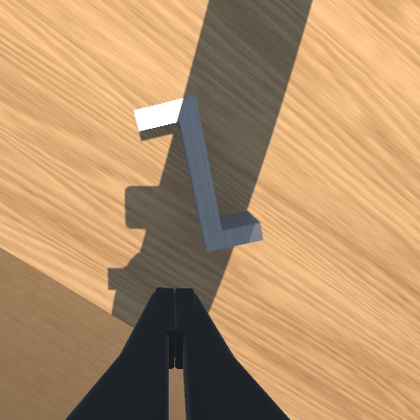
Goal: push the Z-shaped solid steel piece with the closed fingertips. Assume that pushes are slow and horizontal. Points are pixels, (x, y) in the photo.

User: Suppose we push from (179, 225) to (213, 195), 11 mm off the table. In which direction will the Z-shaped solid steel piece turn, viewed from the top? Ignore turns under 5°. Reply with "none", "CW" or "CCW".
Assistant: CCW
